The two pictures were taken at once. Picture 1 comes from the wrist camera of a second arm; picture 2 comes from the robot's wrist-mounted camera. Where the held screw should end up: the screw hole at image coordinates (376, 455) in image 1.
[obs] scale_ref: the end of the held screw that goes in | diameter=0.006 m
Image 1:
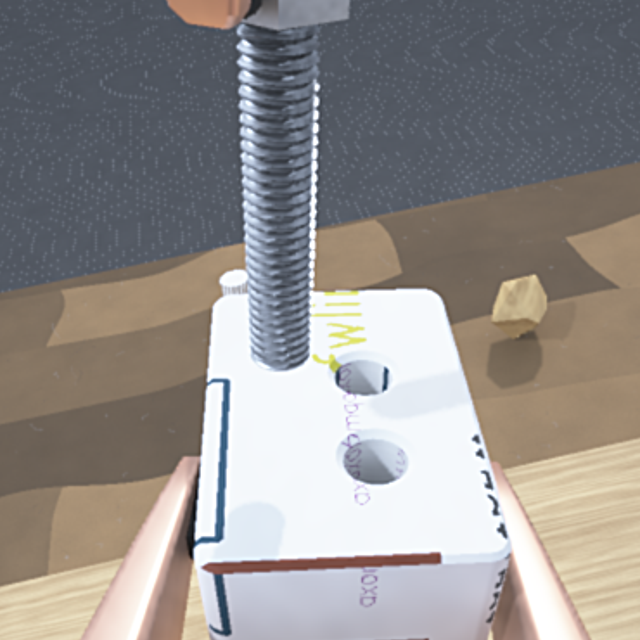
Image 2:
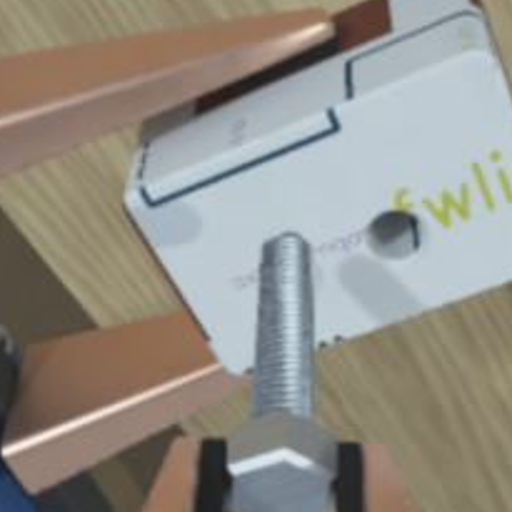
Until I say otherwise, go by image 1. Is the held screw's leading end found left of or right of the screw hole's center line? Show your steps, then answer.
Tip at [280, 354], screw hole at [376, 455]
Gap along the axis ≈ 9.9 mm
Pushed straight in, it lands at [284, 430]
Its miss has a component of 92.3 px left
Scale that way ≈ 9.61 px/mm
Offset = 92.3 / 9.61 = 9.6 mm
=> Left
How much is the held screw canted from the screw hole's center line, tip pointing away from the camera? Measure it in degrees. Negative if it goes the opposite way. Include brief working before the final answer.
If it were straight, the held screw would be seen about 53° from end-on
It's seen about 52° from end-on
Its tail end leans 53 - 52 = 1° toward the camera, so its tip points away from the camera
=> 1
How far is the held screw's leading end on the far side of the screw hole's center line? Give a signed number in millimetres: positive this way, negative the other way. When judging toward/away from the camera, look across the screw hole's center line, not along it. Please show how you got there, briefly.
Image 1: tip at [280, 354], screw hole at [376, 455]
Image 2: tip at [287, 251], screw hole at [288, 279]
Let g be the gap along the axis, d the offset away from image 1's camera, and s the offset to the right in image 1
s ≈ -9.6 mm
In image 1 it looks 9.2 mm out along the axis: 0.72 g + 0.69 d + 0.06 s = 9.2
In image 2 it looks -0.2 mm across the axis (right is positive): 0.92 d + 0.39 s = -0.2
Solving: g = 9.9 mm, d = 3.9 mm
=> 3.9
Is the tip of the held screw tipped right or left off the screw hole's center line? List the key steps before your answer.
Tip at [280, 354]
20 mm back along its center line: [279, 151]
If it were straight, that would be at [270, 149]
The difference has a component of 9.0 px right
At about 12.71 px/mm, that's 9.0 / 12.71 = 0.7 mm
Its tail end leans asin(0.7 / 20) = 2° that way, so its tip points left
=> Left
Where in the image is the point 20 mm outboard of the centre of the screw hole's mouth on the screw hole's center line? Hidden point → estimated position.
[387, 285]
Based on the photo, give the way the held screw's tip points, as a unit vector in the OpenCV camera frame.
[-0.04, 0.70, 0.71]
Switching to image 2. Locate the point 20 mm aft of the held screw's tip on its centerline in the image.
[283, 375]
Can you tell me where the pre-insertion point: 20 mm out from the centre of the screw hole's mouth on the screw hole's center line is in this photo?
[285, 385]
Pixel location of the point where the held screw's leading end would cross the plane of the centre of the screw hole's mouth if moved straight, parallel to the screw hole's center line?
[289, 203]
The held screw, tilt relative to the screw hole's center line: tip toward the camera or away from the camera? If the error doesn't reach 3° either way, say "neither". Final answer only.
neither
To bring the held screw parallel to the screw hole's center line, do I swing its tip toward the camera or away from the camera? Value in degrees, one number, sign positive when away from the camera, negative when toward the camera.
2
